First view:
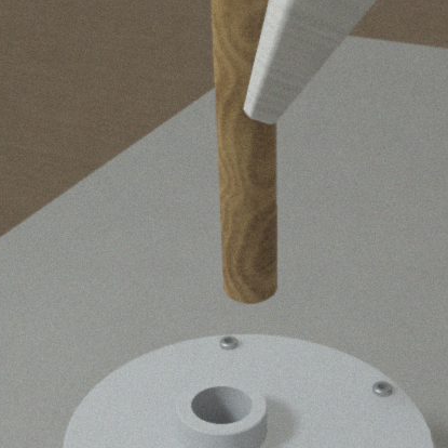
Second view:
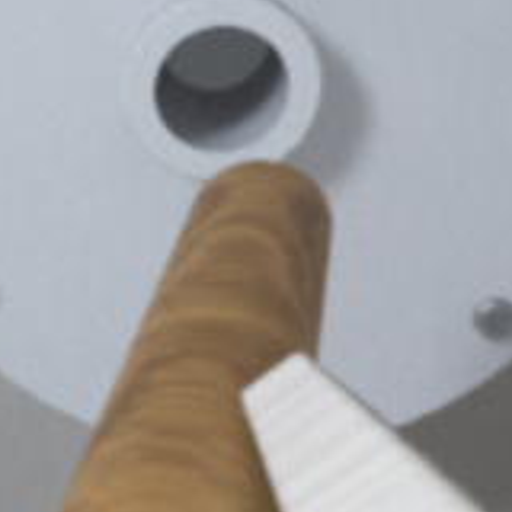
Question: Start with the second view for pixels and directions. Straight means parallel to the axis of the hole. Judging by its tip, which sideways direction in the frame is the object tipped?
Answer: Right
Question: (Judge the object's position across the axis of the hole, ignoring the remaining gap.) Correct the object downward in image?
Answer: No
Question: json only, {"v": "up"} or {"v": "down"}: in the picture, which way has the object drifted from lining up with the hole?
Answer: {"v": "down"}
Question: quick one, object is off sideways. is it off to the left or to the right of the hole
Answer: to the right
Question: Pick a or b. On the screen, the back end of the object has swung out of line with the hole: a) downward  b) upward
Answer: a
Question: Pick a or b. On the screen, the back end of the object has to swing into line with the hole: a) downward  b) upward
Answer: b
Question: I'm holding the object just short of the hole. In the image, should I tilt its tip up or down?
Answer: Down
